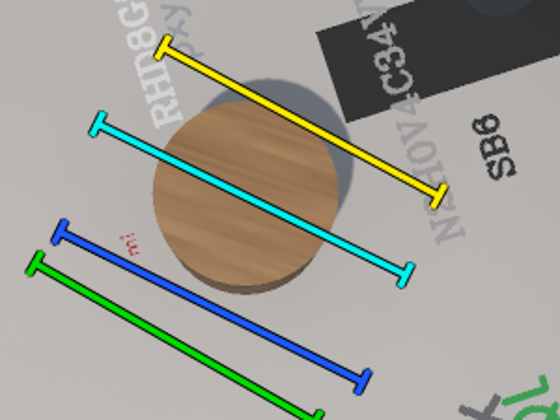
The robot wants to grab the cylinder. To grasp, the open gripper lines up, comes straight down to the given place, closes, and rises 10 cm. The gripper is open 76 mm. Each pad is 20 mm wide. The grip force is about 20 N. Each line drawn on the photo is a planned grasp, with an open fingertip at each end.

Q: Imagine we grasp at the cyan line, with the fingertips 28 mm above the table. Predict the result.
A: It's held firmly, and lifts cleanly.
